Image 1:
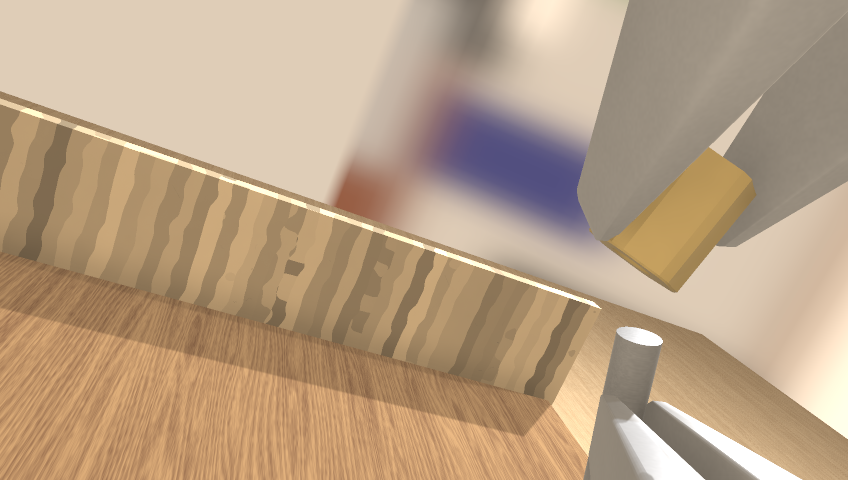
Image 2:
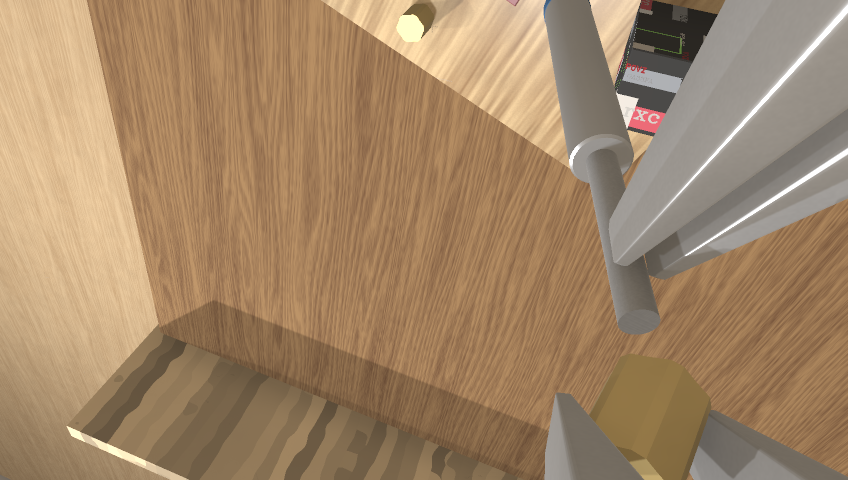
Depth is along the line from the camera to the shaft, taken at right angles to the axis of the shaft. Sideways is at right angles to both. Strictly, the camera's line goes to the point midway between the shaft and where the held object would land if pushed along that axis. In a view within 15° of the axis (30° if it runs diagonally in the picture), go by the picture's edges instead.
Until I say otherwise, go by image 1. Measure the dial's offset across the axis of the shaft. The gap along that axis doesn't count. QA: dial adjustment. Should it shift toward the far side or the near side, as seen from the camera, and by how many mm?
Near side, 1.2 mm

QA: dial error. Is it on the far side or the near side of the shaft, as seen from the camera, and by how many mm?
Far side, 1.2 mm

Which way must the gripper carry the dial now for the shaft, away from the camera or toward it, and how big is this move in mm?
Toward the camera, 1.2 mm.

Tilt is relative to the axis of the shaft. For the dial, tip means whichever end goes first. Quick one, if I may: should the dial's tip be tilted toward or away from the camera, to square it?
Away

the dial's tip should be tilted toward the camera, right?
no

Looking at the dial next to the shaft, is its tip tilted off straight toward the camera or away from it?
Its tip is tilted off toward the camera.

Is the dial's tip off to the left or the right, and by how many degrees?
The left, 25°

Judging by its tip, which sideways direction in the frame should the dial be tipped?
Right

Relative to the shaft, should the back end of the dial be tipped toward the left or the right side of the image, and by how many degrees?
Toward the left side, 25 degrees

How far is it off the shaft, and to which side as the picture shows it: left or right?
3.7 mm to the left

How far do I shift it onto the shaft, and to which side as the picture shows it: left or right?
3.7 mm to the right
